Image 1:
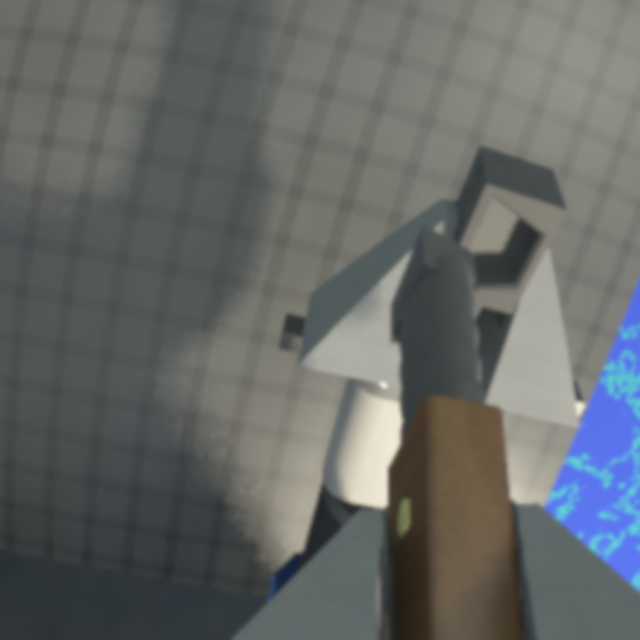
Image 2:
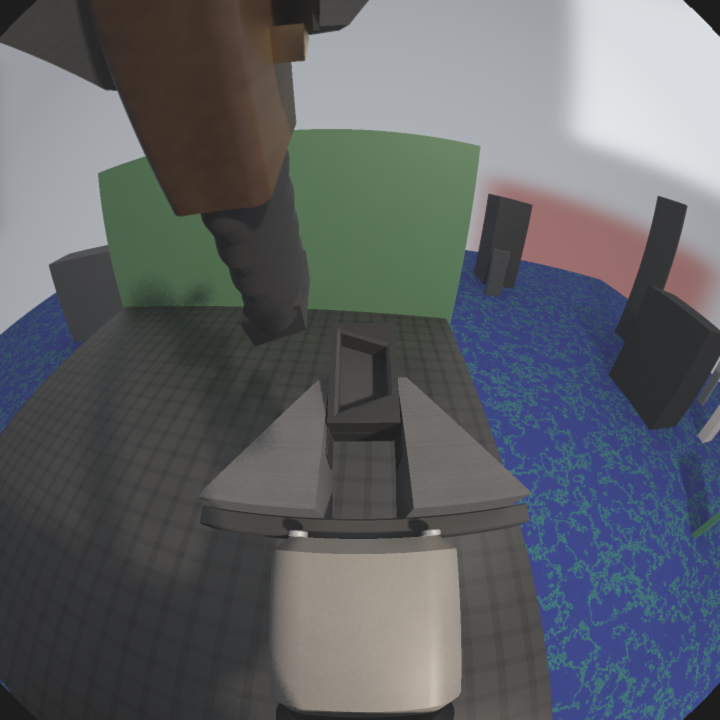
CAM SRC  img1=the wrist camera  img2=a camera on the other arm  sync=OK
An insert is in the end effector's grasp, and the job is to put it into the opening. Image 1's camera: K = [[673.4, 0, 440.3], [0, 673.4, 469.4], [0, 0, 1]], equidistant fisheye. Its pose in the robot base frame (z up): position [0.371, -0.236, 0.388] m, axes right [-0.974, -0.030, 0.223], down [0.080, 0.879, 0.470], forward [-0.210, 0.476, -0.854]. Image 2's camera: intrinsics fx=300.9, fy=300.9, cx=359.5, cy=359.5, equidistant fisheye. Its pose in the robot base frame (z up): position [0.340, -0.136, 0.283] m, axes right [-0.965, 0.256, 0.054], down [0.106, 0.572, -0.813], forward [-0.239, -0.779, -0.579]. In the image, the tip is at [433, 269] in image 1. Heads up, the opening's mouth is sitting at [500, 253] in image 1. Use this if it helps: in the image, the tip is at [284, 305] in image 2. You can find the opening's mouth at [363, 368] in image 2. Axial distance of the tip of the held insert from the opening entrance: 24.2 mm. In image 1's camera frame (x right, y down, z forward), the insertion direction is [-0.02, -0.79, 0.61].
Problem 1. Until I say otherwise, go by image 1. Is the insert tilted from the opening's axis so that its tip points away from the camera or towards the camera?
Towards

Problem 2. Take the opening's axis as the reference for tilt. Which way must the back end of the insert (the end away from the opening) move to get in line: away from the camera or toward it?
Toward it

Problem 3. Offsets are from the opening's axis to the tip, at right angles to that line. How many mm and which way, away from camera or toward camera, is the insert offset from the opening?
13.9 mm toward the camera.

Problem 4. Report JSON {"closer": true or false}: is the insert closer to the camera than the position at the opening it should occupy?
{"closer": true}
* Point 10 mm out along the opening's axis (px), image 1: [504, 276]
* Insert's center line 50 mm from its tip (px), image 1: [442, 476]
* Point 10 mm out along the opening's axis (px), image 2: [363, 352]
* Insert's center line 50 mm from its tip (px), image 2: [232, 118]
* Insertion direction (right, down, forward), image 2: [0.01, 0.48, 0.87]
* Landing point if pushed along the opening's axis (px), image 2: [301, 352]
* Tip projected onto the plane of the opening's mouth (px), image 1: [432, 212]

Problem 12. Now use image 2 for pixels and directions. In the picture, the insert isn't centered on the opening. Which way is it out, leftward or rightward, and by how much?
Leftward, 18.3 mm

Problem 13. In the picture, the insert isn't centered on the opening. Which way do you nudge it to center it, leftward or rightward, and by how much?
Rightward, 18.3 mm

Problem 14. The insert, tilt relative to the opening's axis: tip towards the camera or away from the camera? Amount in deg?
Away, 8.2 deg

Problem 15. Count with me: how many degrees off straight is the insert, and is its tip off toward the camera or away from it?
8.2 degrees, away from the camera.

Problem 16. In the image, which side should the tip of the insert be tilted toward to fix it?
Right

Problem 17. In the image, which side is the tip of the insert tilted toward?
Left
